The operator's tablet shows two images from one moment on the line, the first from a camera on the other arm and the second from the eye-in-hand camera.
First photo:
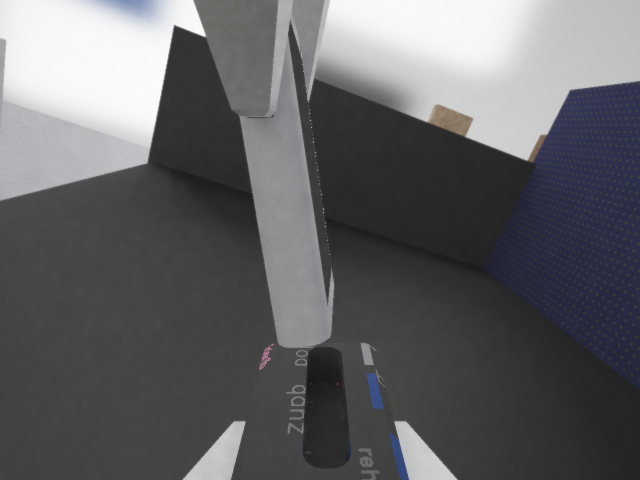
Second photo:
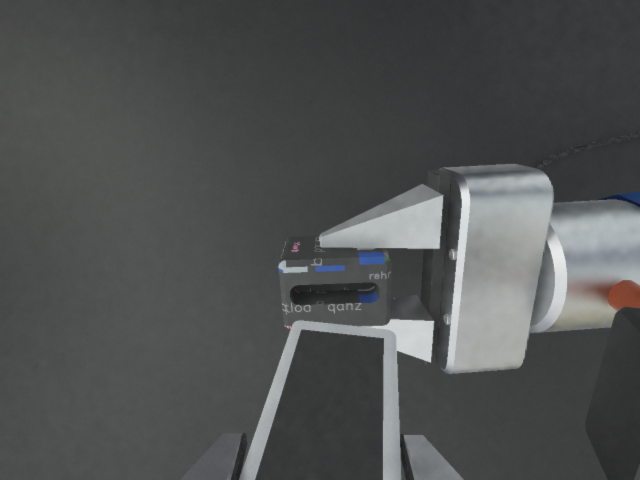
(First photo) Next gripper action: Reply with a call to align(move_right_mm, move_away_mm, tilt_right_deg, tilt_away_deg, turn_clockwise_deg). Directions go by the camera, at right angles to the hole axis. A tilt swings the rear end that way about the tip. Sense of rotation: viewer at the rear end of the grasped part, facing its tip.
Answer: align(3.4, 2.3, 8, -10, -3)
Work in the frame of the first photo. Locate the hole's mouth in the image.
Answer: (325, 394)
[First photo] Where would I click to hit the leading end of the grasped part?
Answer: (311, 307)
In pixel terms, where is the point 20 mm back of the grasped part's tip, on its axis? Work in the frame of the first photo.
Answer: (298, 221)
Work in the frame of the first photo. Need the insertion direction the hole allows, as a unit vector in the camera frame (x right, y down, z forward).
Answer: [0.00, 0.95, 0.30]
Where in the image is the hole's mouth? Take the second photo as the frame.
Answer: (334, 294)
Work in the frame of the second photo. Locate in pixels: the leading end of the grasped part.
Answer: (343, 334)
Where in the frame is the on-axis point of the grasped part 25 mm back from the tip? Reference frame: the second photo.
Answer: (334, 387)
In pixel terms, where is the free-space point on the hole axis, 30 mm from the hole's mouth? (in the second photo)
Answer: (337, 332)
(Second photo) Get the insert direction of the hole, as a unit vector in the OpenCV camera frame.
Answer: [0.01, -0.34, 0.94]
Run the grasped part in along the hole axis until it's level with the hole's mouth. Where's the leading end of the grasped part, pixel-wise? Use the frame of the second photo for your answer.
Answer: (339, 300)
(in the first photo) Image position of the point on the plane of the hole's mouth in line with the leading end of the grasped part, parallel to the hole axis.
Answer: (312, 400)
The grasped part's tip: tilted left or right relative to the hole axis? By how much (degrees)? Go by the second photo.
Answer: 10° right
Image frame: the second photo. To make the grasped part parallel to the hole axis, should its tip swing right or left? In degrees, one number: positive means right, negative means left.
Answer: -10
